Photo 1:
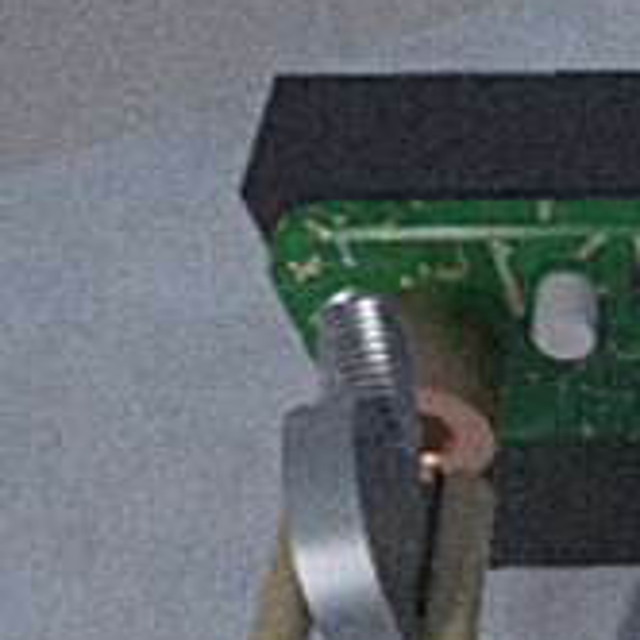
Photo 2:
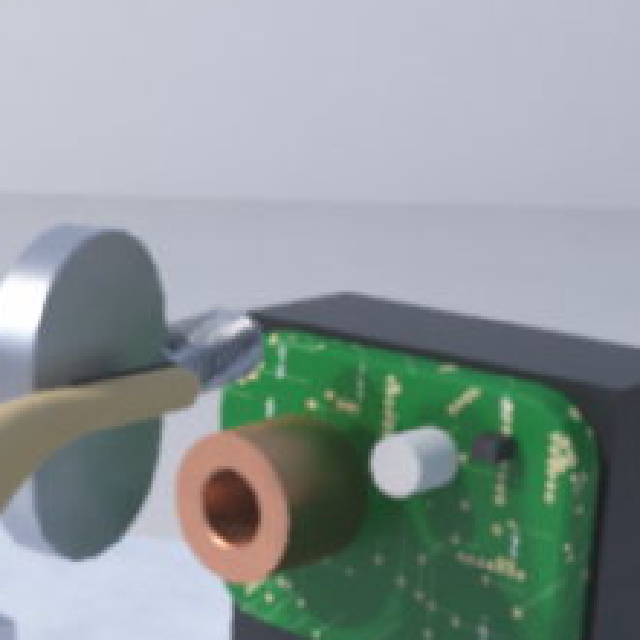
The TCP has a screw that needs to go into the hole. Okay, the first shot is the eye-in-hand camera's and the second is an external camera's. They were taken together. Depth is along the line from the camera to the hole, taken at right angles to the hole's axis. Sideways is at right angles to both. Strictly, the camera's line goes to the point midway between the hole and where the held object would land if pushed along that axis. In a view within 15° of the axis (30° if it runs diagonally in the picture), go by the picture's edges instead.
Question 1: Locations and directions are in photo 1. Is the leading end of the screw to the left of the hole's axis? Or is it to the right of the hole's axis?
left
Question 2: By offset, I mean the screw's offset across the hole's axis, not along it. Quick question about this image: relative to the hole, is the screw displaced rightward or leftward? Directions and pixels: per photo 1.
It's displaced leftward.
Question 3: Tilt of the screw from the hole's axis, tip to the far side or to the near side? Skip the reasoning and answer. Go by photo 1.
far side
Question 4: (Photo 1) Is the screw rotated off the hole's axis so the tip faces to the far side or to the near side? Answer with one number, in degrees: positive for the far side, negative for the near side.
5
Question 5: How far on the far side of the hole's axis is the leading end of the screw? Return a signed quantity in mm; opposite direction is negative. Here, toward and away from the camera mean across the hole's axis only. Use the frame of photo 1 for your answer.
-22
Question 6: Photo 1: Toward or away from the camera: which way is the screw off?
Toward the camera
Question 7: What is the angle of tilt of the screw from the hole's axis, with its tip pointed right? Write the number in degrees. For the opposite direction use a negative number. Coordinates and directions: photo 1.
-12
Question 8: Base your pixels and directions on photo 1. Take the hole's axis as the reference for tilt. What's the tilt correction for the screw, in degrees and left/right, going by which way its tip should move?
12° right
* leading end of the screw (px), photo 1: (361, 320)
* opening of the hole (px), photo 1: (414, 436)
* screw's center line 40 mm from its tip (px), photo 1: (390, 619)
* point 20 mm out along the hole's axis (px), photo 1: (393, 565)
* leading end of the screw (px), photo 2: (232, 343)
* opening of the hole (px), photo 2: (229, 508)
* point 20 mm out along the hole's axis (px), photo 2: (122, 539)
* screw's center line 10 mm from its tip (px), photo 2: (193, 356)
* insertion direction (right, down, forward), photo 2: [0.77, -0.19, 0.61]
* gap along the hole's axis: 1 mm
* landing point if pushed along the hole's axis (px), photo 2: (238, 341)
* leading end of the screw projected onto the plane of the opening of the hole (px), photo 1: (363, 312)
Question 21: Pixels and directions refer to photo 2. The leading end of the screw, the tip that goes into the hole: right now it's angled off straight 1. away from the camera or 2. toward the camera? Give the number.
1
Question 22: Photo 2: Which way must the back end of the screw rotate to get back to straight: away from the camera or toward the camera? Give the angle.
Away from the camera, 12°
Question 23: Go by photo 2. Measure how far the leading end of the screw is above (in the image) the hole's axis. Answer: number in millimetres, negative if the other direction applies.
21
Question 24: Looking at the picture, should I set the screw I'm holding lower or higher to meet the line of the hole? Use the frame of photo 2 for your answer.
lower
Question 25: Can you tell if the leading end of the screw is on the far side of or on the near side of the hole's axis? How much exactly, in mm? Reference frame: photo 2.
near side, 9 mm
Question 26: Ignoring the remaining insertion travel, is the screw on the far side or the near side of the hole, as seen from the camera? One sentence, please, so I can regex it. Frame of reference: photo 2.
It is on the near side.
